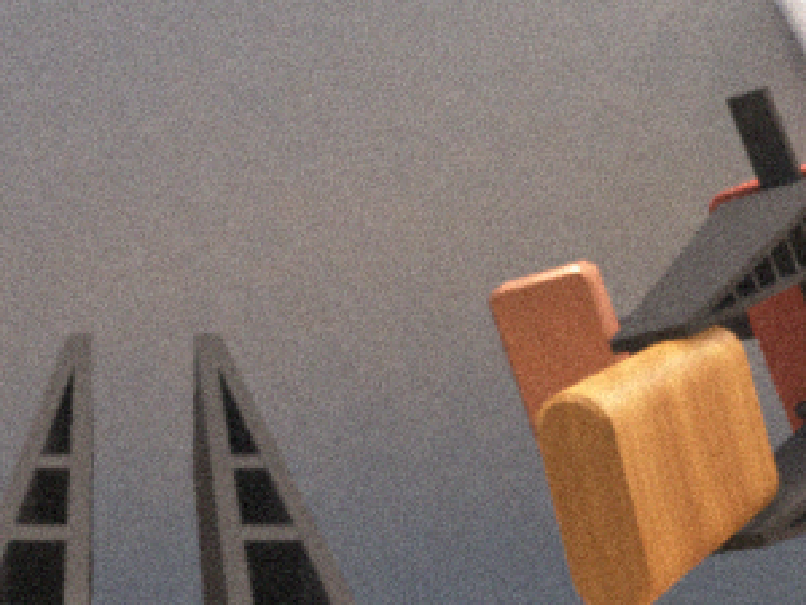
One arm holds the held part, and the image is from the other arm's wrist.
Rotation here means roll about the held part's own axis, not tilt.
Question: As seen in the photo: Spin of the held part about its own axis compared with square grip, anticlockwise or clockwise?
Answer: Clockwise

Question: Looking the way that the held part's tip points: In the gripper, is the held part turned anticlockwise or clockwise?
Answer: Anticlockwise

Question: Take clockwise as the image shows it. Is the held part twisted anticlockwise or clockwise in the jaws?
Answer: Clockwise

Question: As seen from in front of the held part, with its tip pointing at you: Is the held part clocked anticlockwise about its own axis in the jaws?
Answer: No

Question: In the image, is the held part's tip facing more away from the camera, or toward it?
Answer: Toward
